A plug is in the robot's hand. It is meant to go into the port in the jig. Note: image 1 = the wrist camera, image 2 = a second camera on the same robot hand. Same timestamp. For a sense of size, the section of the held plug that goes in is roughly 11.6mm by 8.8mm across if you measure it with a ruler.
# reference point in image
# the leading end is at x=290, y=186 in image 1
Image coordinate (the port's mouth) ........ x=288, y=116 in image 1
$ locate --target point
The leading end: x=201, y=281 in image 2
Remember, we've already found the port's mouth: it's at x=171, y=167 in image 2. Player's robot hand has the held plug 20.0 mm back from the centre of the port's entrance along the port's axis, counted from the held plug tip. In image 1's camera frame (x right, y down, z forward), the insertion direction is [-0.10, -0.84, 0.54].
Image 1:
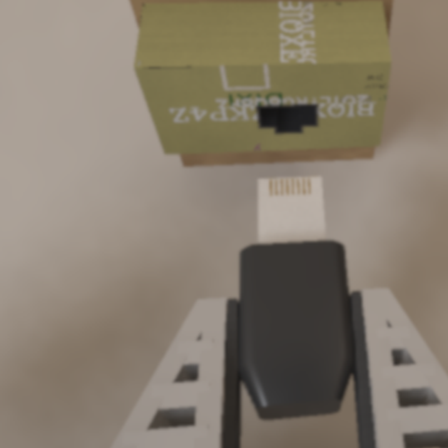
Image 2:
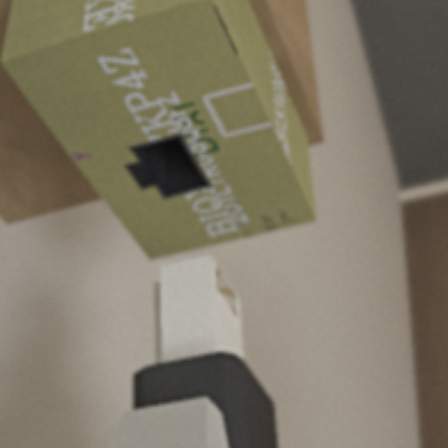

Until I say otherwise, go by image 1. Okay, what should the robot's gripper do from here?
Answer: Shift the plug 4.0 mm away from the viewer. Then slide it straight in.
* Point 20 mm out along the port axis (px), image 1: x=290, y=197
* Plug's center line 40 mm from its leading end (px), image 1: x=299, y=404
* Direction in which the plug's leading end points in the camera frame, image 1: [-0.11, -0.83, 0.54]
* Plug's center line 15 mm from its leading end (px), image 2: x=205, y=387
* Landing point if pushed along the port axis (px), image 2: x=198, y=160
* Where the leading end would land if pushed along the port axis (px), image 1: x=287, y=104
